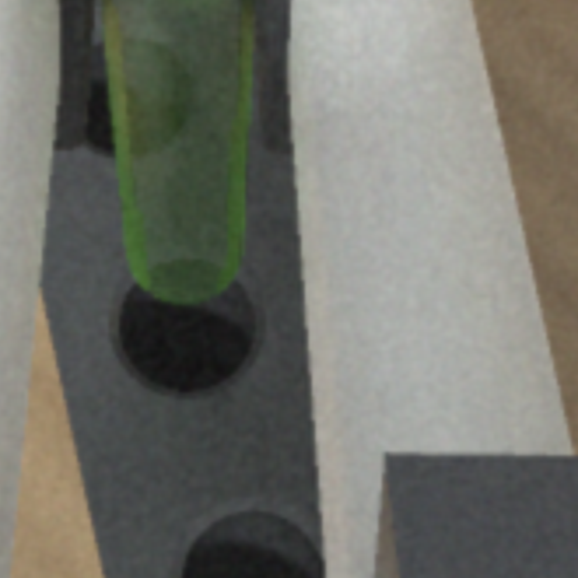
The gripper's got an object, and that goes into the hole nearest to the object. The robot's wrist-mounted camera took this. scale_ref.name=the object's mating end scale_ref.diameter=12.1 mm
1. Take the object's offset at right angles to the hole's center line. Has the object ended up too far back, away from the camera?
Yes
